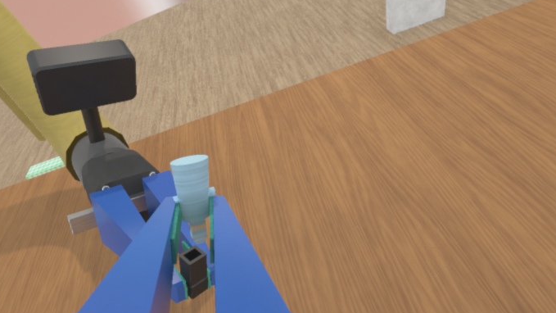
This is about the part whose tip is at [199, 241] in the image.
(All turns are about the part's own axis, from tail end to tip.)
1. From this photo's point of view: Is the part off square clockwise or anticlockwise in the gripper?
Anticlockwise
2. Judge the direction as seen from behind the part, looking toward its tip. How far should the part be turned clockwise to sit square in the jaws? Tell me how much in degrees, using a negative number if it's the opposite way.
18
